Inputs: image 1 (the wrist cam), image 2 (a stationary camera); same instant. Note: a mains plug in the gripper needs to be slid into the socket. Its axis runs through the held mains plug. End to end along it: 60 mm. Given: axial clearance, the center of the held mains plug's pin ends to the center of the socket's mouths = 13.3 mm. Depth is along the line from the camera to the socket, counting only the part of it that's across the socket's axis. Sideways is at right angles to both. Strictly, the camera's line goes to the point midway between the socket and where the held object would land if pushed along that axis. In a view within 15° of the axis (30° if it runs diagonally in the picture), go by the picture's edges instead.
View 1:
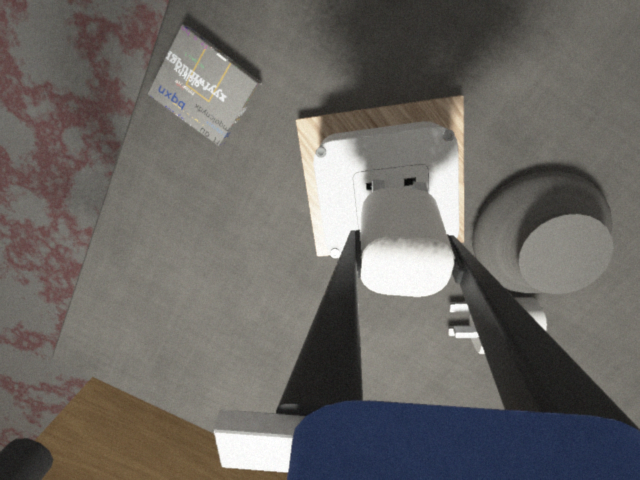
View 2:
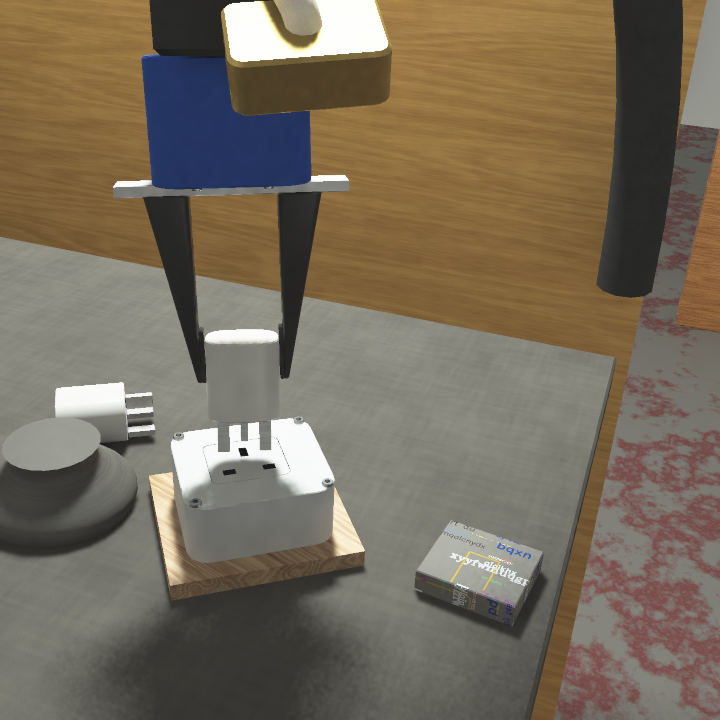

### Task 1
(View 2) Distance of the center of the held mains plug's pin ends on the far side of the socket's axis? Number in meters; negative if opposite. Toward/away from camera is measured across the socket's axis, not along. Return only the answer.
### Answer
-0.0041
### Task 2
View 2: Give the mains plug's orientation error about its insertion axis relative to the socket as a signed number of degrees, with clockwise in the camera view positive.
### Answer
10.2°
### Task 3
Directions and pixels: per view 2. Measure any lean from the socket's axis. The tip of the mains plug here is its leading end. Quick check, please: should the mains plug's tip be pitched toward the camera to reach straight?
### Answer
No
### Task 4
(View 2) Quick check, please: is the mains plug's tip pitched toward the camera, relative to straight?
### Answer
Yes
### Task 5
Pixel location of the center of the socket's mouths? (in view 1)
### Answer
(391,199)
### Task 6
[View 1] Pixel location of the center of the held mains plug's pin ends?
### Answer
(395,199)
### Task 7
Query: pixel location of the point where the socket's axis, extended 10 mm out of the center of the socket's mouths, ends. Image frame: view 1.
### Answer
(393,204)
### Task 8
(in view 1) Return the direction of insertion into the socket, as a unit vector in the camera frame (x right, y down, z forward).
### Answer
[0.09, -0.37, 0.92]
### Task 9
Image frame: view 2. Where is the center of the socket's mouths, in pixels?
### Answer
(245,459)
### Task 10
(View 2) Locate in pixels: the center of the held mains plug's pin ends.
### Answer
(244,443)
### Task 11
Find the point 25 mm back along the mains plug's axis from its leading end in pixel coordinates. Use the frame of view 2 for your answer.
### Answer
(243,400)
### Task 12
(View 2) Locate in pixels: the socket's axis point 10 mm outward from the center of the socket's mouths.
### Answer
(245,444)
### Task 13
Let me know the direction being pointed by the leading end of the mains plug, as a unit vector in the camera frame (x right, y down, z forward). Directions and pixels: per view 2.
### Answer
[-0.01, 0.96, 0.27]
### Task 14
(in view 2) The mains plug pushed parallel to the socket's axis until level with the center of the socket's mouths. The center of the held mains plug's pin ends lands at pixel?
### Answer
(245,463)
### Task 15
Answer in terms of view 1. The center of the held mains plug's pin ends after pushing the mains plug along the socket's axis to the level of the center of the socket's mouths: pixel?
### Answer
(393,192)
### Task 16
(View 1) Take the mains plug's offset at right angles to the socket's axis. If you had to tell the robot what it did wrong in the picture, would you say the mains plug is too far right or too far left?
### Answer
I'd say it's too far right.
